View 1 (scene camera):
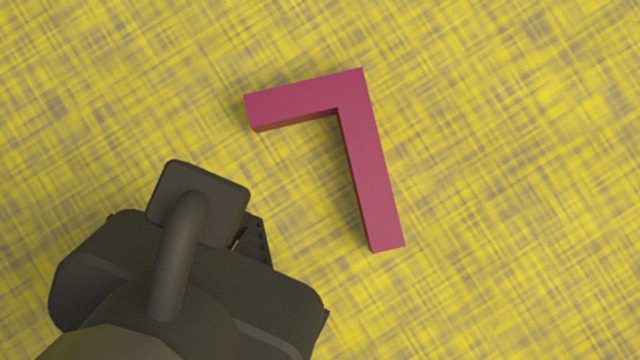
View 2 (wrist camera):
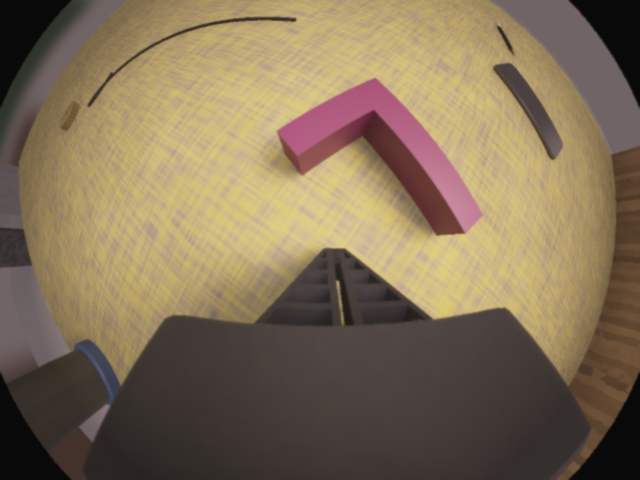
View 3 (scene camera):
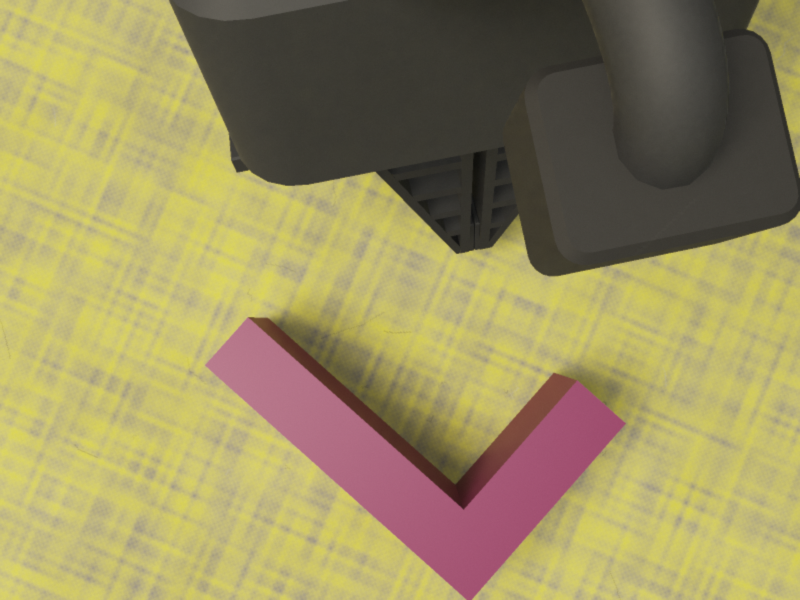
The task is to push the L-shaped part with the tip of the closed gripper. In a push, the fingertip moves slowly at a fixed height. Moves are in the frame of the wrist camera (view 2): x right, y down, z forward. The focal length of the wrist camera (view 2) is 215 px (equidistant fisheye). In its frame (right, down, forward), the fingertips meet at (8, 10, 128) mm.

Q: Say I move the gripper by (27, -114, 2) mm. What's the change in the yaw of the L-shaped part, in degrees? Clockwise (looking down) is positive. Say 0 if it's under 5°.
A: 29

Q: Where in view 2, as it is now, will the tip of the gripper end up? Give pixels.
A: (369, 97)

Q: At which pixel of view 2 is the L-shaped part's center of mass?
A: (385, 148)

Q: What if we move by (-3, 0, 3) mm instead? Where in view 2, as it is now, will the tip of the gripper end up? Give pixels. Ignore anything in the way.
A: (329, 256)

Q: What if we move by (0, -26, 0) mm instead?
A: (334, 213)
